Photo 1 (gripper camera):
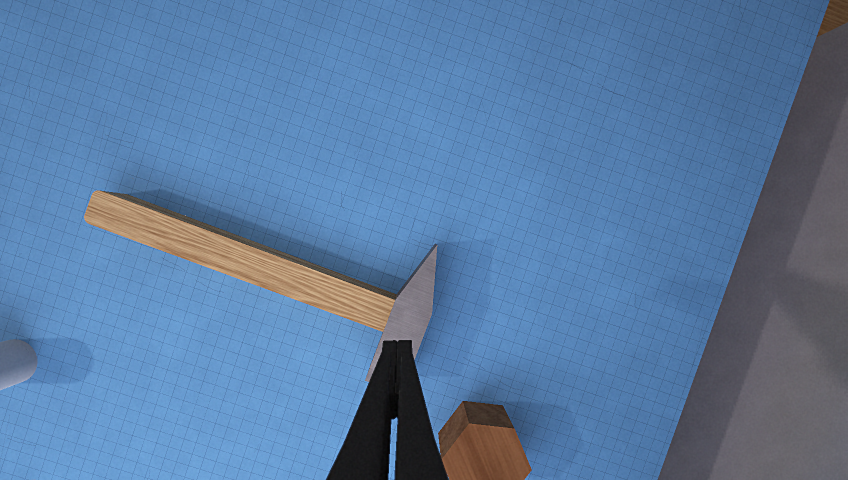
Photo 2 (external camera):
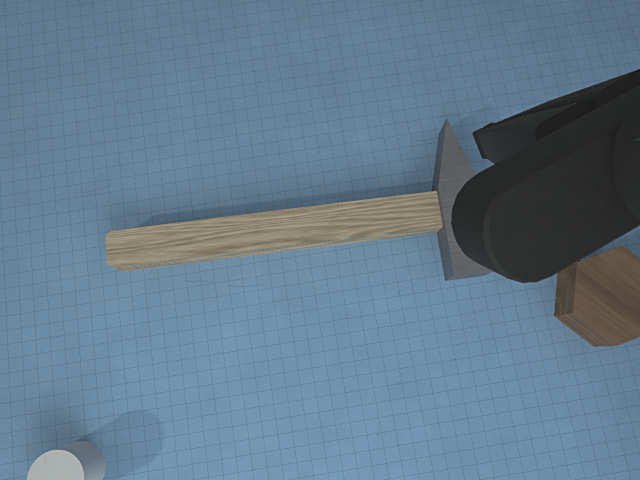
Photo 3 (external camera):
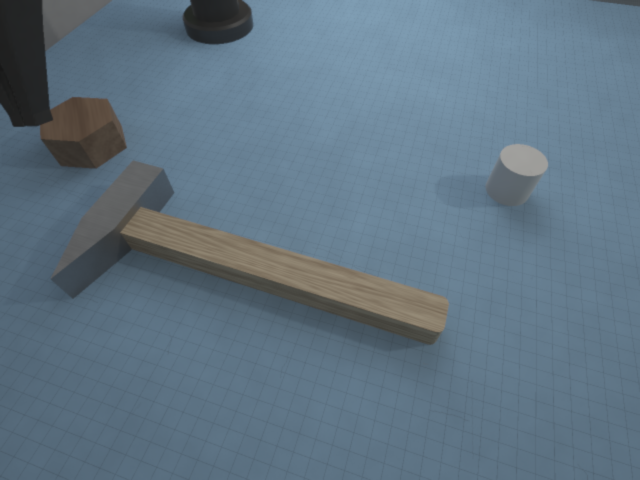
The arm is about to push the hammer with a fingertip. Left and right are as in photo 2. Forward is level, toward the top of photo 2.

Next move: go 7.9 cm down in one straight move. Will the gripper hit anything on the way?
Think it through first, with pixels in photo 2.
Path of the gripper's tip: (487, 140) to (455, 181)
Height above the table: 12.3 cm to 4.5 cm
Nothing is in the way.
Answer: No.
